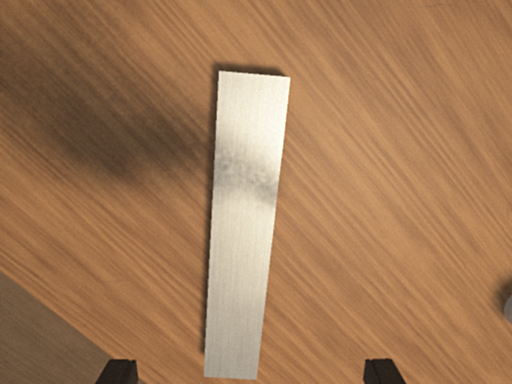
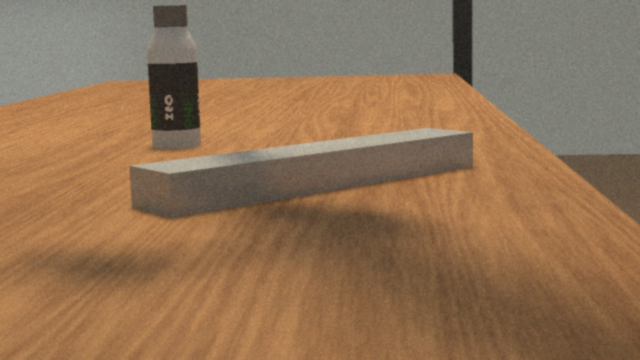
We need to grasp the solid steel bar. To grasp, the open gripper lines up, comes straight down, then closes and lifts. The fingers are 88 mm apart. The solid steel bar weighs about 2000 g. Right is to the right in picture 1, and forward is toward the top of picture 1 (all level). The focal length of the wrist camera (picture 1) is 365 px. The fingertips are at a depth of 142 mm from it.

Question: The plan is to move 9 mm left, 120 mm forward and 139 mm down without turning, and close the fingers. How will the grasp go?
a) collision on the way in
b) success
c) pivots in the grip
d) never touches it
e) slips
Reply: d
